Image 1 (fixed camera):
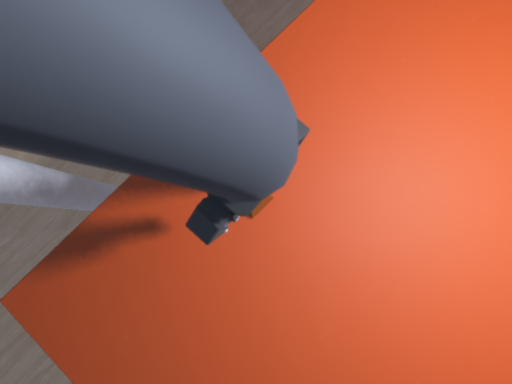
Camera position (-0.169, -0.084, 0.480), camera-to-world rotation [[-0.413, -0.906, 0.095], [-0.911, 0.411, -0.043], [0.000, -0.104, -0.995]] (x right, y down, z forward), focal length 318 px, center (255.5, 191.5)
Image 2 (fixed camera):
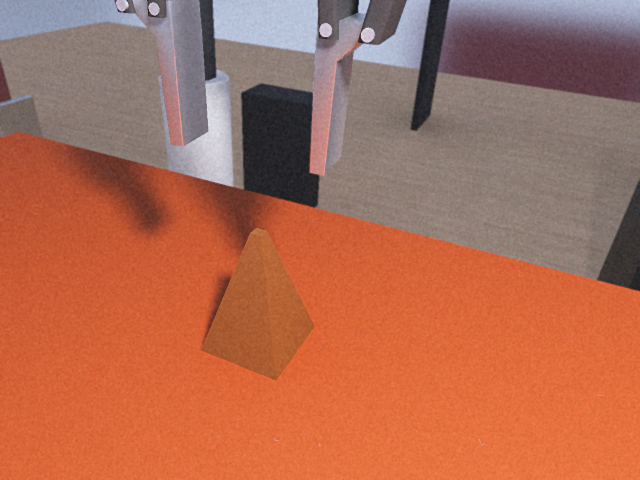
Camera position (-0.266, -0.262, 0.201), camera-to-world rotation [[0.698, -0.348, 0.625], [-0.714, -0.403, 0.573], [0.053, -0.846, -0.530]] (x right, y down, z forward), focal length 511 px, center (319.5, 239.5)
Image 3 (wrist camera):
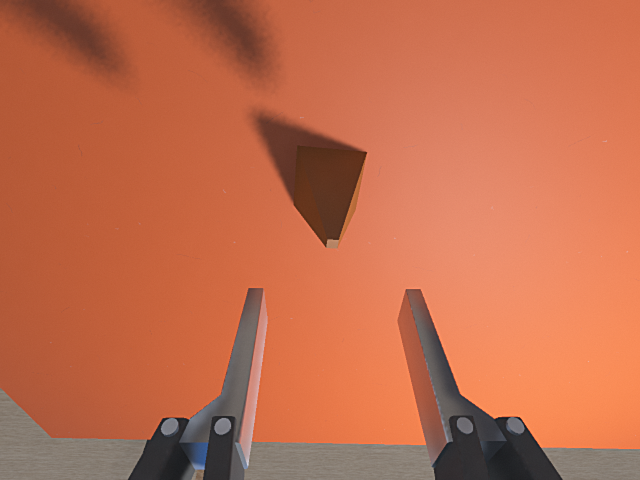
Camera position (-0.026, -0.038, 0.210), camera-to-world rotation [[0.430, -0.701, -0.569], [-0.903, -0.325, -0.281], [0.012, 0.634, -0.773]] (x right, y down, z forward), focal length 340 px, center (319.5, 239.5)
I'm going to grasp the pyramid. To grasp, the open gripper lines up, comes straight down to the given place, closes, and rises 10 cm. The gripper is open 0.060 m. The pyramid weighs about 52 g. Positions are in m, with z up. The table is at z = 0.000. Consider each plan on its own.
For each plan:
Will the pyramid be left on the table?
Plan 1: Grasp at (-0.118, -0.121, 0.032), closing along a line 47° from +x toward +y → Yes
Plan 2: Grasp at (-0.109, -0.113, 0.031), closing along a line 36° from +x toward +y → Yes
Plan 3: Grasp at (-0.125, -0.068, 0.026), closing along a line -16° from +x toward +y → Yes
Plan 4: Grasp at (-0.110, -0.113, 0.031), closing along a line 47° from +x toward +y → Yes
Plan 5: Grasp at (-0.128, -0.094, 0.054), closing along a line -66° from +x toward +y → No
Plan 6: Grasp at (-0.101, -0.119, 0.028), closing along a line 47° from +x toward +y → Yes
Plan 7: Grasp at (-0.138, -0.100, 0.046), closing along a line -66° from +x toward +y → No
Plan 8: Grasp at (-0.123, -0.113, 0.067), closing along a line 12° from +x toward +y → Yes
